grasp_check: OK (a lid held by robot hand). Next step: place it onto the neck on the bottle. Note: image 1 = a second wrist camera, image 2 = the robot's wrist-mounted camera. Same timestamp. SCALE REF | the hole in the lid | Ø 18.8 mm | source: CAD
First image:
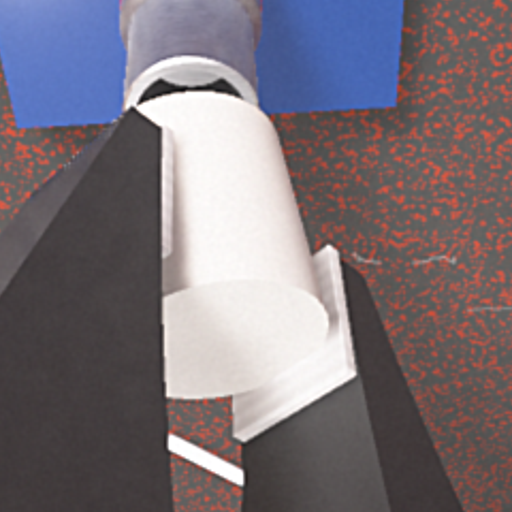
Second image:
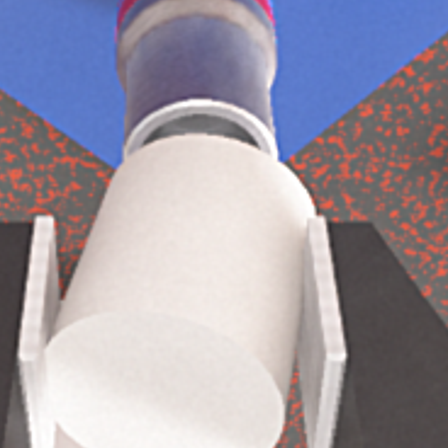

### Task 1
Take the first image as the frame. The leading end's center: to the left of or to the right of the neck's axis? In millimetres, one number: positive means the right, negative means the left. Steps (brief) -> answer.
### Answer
Leading end at [185, 159], neck at [190, 116]
Gap along the axis ≈ 9.2 mm
Pushed straight on, it lands at [185, 112]
Its miss has a component of 5.2 px to the left
Scale that way ≈ 7.95 px/mm
Offset = 5.2 / 7.95 = 0.7 mm
Answer: -0.7
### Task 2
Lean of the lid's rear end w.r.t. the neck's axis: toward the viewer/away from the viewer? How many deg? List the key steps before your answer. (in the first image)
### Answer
Leading end at [185, 159]
20 mm back along its center line: [212, 297]
If it were straight, that would be at [184, 282]
The difference has a component of 18.7 px away from the viewer
At about 6.5 px/mm, that's 18.7 / 6.5 = 2.9 mm
Its rear end leans asin(2.9 / 20) = 8° that way, so its leading end points toward the viewer
Answer: away, 8°
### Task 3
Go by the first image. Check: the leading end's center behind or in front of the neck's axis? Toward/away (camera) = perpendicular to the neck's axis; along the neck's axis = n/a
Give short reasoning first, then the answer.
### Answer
The first image: leading end at [185, 159], neck at [190, 116]
The second image: leading end at [210, 218], neck at [199, 165]
Let g be the gap along the axis, d the offset away from the first image's camera, and s the offset to the right in the first image
s ≈ -0.7 mm
In the first image it looks 5.1 mm out along the axis: 0.61 g + 0.8 d = 5.1
In the second image it looks 5.7 mm out along the axis: 0.62 g - 0.6 d + 0.51 s = 5.7
Solving: g = 9.2 mm, d = -0.6 mm
Answer: in front
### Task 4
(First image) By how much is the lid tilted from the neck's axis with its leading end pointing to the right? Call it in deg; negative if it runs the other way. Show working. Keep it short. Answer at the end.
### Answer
Leading end at [185, 159]
20 mm back along its center line: [212, 297]
If it were straight, that would be at [184, 282]
The difference has a component of 28.0 px to the right
At about 9.5 px/mm, that's 28.0 / 9.5 = 2.9 mm
Its rear end leans asin(2.9 / 20) = 8° that way, so its leading end points to the left
Answer: -8
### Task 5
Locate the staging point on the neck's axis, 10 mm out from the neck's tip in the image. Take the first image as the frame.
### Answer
[190, 167]
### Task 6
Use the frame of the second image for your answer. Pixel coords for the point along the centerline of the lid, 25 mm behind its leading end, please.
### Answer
[160, 394]
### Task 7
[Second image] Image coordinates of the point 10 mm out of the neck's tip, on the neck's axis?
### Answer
[201, 223]
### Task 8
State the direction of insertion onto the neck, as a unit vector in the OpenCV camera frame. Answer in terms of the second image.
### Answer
[0.00, -0.66, 0.75]
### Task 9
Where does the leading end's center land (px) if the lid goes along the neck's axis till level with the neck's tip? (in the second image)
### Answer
[207, 165]
